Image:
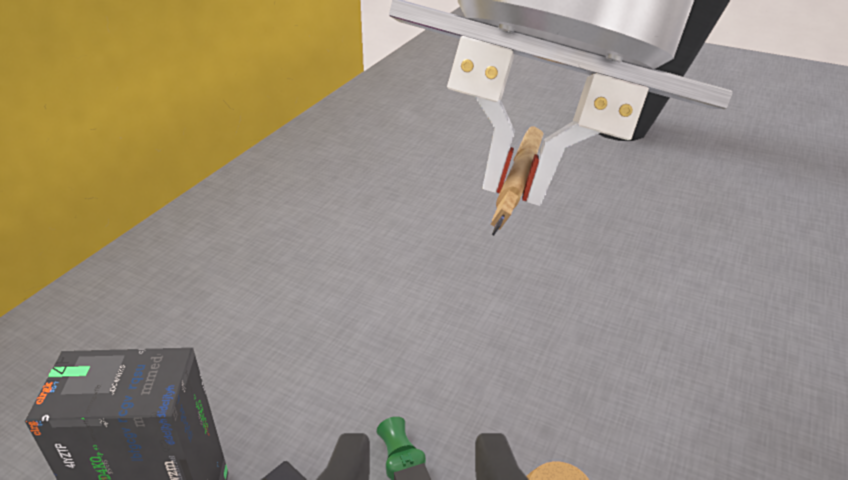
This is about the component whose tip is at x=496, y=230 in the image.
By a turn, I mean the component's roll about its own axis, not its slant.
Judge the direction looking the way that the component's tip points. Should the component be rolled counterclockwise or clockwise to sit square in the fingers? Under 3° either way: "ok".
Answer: Clockwise
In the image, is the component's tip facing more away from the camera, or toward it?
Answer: Toward
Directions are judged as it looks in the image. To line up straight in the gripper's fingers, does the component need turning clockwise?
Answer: No
